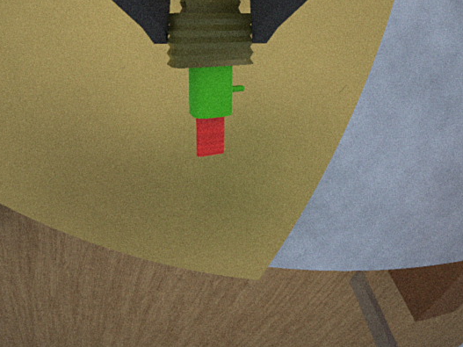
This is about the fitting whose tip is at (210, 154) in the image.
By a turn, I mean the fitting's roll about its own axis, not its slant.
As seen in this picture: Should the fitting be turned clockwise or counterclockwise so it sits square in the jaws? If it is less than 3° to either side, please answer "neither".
Clockwise
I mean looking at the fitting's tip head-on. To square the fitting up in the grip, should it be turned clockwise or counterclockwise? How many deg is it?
Counterclockwise, 20°
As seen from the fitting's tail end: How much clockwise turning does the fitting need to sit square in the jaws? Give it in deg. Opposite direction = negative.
+20
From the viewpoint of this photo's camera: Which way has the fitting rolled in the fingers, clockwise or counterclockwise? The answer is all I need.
Counterclockwise
